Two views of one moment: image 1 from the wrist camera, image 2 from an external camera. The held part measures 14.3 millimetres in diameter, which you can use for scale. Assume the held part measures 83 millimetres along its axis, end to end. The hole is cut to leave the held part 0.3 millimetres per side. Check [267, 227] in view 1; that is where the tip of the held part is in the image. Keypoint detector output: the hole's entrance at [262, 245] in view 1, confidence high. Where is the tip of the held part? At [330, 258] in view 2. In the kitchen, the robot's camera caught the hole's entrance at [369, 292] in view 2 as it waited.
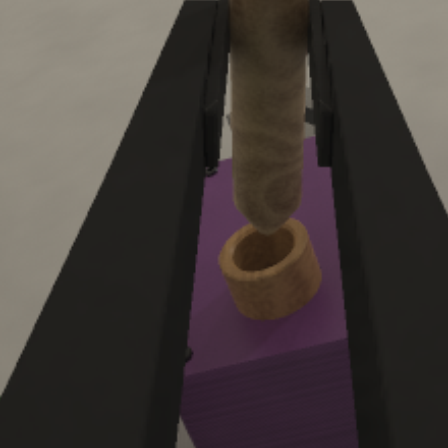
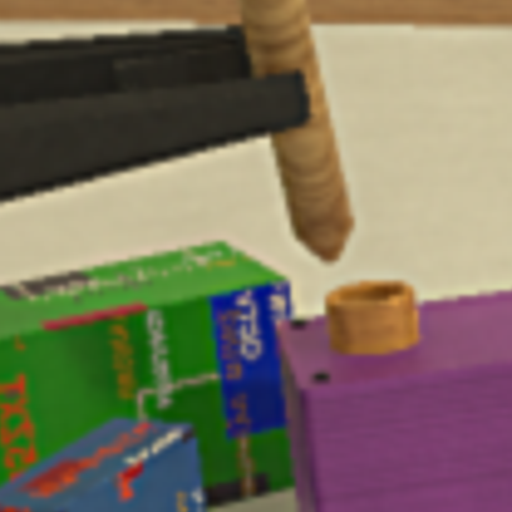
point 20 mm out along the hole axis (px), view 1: [235, 175]
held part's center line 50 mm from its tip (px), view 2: [287, 73]
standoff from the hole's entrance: 10.9 mm
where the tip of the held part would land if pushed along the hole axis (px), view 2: [335, 303]
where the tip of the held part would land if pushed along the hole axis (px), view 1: [282, 266]
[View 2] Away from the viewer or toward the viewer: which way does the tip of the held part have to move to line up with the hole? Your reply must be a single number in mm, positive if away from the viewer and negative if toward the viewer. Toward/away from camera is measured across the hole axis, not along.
5.6
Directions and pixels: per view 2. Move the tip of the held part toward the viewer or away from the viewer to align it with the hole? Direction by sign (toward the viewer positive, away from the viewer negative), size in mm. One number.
-5.6
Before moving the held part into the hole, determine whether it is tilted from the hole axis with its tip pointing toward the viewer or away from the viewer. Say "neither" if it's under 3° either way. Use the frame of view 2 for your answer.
away
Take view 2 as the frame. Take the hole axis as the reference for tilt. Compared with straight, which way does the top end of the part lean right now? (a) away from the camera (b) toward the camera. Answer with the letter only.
b
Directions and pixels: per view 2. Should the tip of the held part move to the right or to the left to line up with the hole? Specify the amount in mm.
right, 8.0 mm
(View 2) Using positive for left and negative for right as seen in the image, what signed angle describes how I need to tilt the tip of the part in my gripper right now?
5°
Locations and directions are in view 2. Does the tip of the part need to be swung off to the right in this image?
No.
